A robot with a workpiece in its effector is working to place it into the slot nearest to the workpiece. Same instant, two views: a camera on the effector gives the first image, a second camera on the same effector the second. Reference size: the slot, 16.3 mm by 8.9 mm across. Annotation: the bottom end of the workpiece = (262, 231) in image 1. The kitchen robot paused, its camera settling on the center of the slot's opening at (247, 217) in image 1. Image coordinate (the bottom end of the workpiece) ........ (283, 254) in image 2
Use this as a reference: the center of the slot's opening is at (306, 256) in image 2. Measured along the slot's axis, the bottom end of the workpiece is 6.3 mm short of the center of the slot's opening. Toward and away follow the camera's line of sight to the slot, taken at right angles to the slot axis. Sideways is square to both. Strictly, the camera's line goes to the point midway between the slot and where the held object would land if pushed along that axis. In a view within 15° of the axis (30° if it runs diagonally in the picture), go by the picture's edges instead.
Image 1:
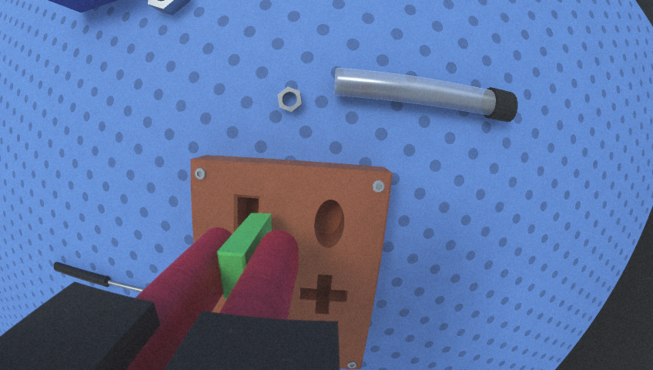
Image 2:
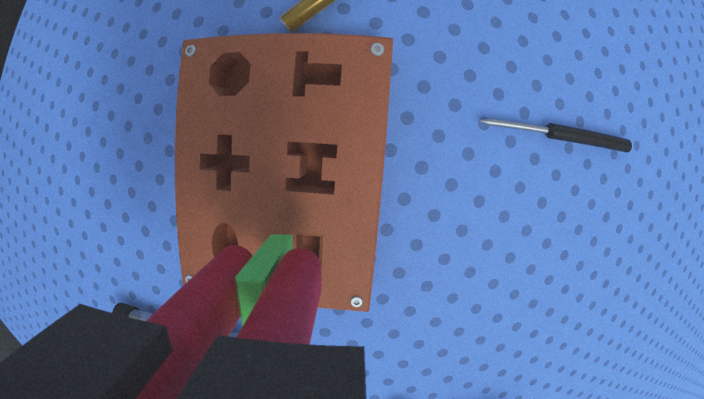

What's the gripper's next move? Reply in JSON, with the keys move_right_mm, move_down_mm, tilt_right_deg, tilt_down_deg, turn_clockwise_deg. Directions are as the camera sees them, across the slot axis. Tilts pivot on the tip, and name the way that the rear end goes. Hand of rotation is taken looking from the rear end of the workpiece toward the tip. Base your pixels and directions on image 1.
{"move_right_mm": -7.5, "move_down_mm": -3.4, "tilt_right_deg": 1, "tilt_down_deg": 0, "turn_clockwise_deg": 3}
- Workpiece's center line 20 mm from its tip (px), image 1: (249, 252)
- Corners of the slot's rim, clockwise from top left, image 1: (236, 197), (257, 199), (257, 237), (237, 235)
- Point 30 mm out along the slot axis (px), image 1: (223, 246)
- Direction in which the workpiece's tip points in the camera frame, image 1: [0.01, -0.19, 0.98]
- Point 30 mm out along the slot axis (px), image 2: (290, 294)
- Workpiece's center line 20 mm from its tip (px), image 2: (268, 277)
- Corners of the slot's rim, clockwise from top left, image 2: (295, 235), (319, 237), (317, 277), (295, 275)
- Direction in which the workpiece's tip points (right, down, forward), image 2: [0.01, -0.19, 0.98]
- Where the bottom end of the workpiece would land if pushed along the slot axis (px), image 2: (286, 248)
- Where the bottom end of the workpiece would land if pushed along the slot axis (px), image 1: (265, 226)

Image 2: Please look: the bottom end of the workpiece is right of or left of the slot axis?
Left

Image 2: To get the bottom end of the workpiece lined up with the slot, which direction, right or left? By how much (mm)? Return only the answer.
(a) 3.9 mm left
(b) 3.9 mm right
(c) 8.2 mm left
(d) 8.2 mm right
d
